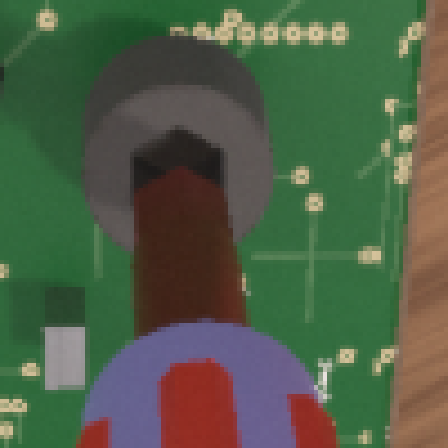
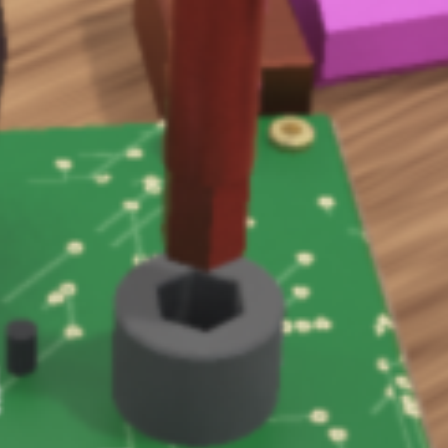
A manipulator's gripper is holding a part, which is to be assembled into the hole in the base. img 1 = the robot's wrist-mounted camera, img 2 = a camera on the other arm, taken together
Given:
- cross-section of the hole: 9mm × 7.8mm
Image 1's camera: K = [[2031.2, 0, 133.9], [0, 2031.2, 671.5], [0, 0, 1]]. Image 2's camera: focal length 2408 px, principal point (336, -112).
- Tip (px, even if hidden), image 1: (179, 212)
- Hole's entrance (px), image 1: (178, 178)
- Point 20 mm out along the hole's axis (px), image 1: (185, 291)
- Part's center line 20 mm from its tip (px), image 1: (191, 324)
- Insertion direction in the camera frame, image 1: [-0.01, -0.62, 0.78]
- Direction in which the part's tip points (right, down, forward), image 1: [-0.02, -0.59, 0.80]
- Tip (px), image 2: (202, 248)
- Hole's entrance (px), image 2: (199, 299)
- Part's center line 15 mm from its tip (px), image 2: (211, 114)
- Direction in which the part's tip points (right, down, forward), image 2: [-0.08, 0.88, 0.47]
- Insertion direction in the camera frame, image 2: [-0.07, 0.86, 0.50]
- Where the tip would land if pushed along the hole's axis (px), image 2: (199, 299)
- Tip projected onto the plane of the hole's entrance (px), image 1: (178, 179)

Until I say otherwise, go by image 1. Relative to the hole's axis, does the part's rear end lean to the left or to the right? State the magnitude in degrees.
1° right

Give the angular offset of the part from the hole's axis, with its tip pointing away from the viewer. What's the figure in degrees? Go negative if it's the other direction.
2

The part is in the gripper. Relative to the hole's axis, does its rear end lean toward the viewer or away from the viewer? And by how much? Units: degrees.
2° toward

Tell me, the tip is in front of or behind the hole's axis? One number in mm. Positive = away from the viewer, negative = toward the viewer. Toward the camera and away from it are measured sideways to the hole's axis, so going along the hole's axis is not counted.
0.1

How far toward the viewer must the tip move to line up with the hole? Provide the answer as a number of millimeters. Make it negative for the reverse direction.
0.1

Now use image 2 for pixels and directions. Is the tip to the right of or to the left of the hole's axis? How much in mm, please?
0.0 mm
